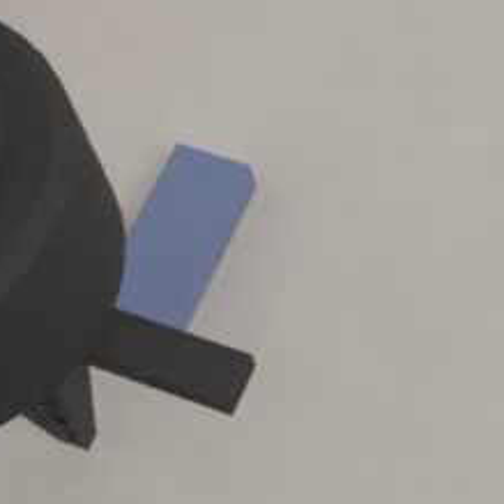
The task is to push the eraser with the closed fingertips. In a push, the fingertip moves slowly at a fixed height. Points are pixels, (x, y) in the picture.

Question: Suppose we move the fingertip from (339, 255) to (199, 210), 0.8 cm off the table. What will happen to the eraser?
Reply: It slides, and turns counterclockwise by about 25° (seen from above).
